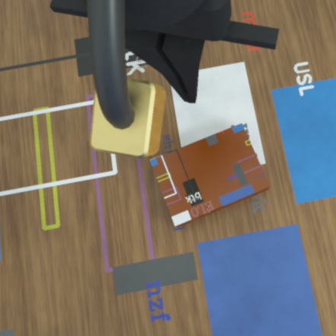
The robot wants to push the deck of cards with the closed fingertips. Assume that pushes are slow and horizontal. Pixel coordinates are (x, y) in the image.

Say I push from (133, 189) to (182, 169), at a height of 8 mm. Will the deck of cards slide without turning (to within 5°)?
No
